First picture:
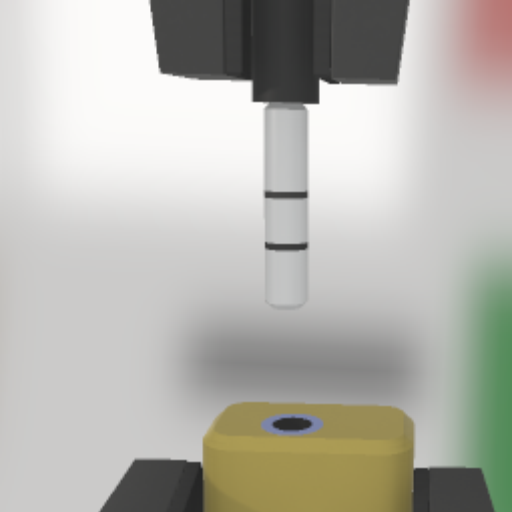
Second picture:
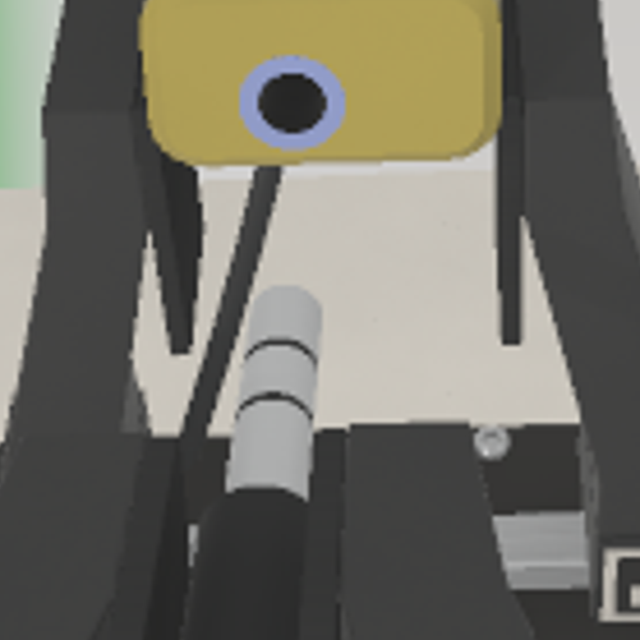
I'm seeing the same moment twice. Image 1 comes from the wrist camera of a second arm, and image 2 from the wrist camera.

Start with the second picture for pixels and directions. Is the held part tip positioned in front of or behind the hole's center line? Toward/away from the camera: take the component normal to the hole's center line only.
behind
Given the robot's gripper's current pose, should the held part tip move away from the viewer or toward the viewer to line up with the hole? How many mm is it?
toward, 9 mm
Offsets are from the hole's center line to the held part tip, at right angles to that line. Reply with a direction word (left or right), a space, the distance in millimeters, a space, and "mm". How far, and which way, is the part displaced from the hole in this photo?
right 2 mm
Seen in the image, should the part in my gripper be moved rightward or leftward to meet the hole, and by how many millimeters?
Leftward, 2 mm
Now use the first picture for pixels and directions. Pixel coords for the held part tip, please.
x=286, y=306
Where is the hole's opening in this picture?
x=292, y=424
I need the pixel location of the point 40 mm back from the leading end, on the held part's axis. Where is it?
x=285, y=30
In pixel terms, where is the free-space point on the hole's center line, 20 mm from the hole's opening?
x=292, y=306
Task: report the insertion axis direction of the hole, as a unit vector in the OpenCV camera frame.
[-0.03, 0.98, 0.20]
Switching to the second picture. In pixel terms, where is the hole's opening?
x=292, y=103
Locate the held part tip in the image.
x=287, y=308
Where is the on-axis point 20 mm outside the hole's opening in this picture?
x=279, y=211
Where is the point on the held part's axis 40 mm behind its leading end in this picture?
x=251, y=630
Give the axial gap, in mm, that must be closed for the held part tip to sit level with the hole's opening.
22 mm
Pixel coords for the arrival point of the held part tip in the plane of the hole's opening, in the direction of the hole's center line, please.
x=300, y=183
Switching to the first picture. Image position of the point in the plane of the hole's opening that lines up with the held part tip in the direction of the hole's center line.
x=286, y=444
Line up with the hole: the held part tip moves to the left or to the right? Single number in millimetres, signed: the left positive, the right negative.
-1
